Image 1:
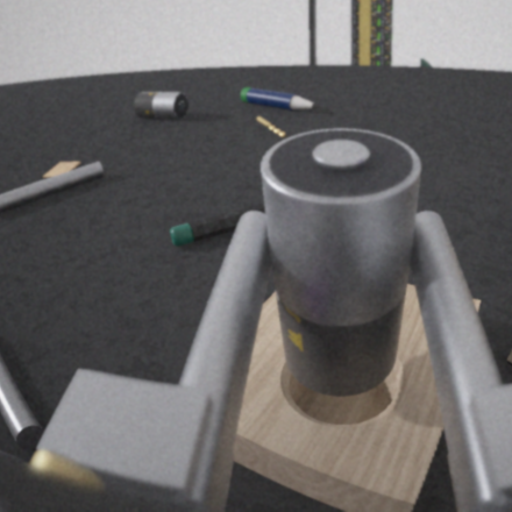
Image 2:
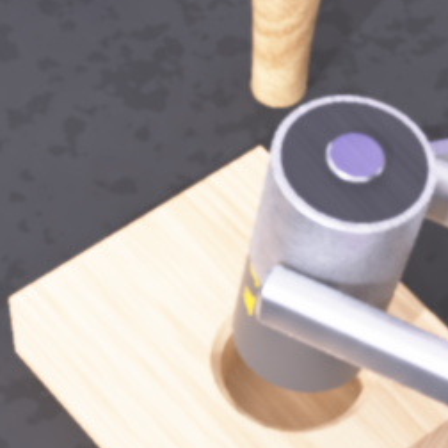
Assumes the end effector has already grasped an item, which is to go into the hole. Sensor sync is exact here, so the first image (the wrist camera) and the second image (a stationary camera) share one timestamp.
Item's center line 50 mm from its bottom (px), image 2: (354, 160)
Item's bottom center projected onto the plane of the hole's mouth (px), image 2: (298, 365)
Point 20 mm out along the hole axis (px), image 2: (301, 297)
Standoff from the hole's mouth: 11 mm
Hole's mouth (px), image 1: (343, 376)
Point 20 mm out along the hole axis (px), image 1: (343, 320)
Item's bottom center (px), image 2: (302, 331)
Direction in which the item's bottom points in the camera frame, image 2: [-0.11, 0.46, 0.88]
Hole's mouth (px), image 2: (294, 360)
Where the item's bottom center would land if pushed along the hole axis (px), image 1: (340, 380)
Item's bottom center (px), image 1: (340, 350)

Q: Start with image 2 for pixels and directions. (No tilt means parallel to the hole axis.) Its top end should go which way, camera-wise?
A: Away from the camera.

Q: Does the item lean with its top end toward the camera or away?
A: toward

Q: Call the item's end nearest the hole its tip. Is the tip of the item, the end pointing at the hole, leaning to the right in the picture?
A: No
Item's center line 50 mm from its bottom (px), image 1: (341, 158)

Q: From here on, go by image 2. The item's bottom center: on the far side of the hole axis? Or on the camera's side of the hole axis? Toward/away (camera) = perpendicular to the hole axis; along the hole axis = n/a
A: Camera's side

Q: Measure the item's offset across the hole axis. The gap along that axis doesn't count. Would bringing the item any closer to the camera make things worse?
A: Yes
